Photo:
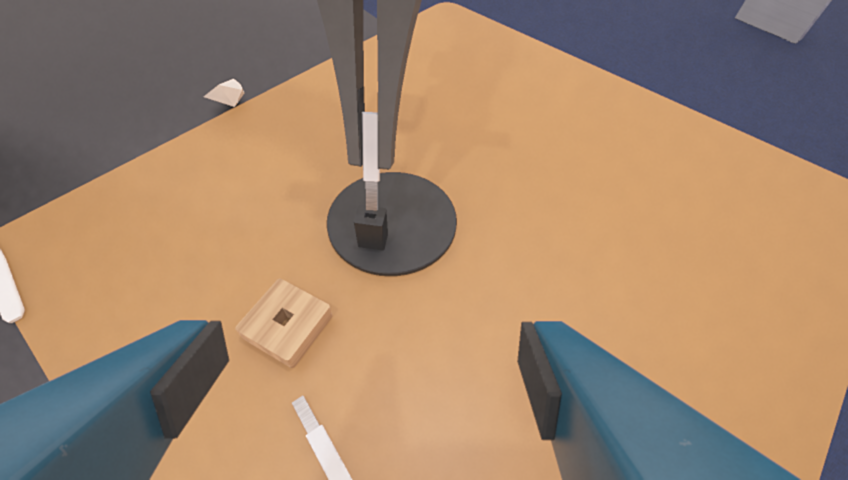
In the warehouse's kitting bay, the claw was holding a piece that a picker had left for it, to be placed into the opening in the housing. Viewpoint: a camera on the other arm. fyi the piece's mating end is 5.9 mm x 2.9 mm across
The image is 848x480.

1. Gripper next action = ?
Tilt the piece's back end 5 deg left and 21 deg towards the camera, pivoting on its bottom. Twist it 9 deg clockwise, as seen from its back end. Shift the piece 1.3 mm left and 4.2 mm away from the camera. Then guide it straight in.
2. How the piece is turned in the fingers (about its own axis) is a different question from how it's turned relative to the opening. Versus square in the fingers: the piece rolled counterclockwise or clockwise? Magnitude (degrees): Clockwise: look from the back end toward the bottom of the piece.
Unclear from this view: probably between 9 deg clockwise and 20 deg counterclockwise. A closer look or another angle would help.
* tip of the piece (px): [371, 208]
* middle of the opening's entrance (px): [370, 215]
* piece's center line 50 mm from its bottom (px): [370, 115]
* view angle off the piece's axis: 62 deg
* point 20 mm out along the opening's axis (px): [367, 190]
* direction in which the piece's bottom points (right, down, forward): [-0.06, 0.84, 0.53]
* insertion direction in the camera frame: [-0.03, 0.59, 0.81]
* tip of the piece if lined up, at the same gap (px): [368, 203]
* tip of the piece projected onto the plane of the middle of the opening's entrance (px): [373, 220]
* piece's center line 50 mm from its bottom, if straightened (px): [363, 135]
